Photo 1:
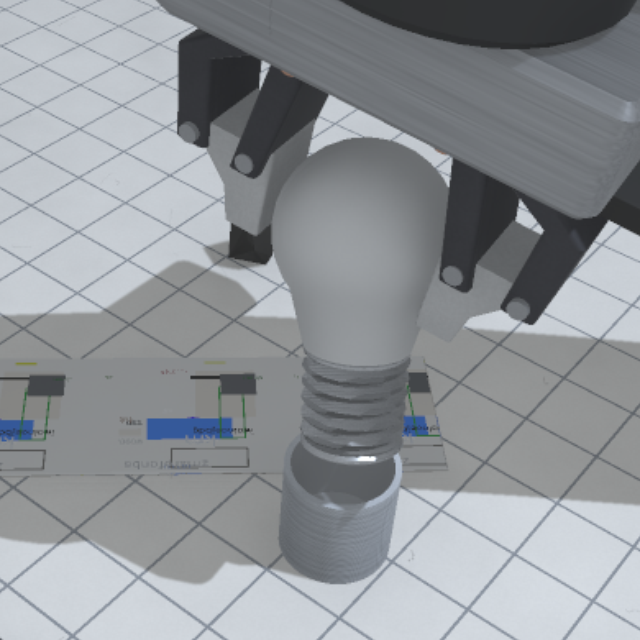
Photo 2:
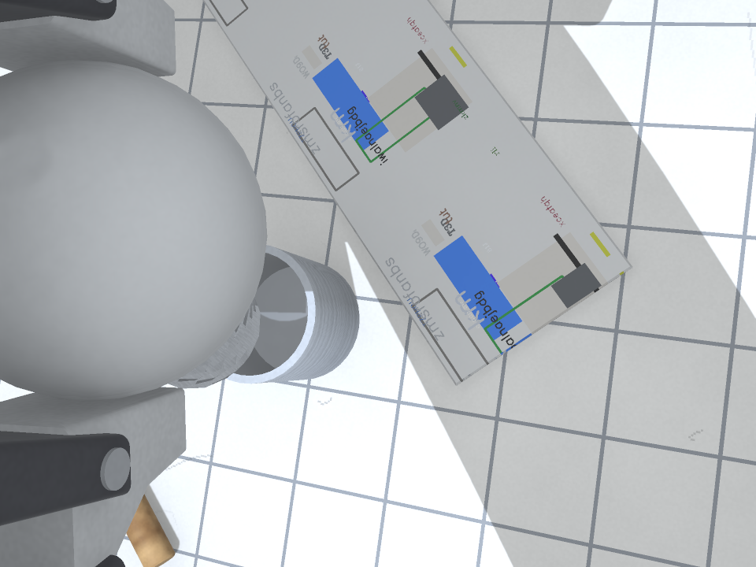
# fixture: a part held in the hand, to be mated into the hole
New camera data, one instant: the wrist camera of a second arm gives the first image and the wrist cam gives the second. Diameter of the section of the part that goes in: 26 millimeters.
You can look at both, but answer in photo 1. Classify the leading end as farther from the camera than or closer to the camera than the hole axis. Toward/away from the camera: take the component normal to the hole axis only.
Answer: closer

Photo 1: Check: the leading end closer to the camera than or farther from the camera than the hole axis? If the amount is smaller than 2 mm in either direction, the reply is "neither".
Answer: closer

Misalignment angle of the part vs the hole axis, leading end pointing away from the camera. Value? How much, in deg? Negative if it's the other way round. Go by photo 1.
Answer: -19

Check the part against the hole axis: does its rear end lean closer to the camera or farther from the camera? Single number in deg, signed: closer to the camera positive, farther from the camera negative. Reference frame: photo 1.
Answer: -19

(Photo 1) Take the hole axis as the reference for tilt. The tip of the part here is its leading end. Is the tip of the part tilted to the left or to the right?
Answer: The tip is tilted to the right.

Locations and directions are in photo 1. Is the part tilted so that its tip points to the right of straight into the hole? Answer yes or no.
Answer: yes
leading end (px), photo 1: (350, 442)
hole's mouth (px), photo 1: (343, 464)
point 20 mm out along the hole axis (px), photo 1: (349, 409)
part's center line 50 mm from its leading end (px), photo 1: (363, 247)
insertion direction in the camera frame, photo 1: [-0.05, 0.73, 0.68]
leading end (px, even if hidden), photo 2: (197, 325)
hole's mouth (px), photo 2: (250, 312)
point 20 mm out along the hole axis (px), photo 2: (202, 306)
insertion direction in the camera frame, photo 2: [0.28, 0.10, 0.95]
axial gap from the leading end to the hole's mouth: 13.9 mm
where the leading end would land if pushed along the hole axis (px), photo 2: (231, 328)
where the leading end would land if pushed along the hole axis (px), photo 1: (346, 480)
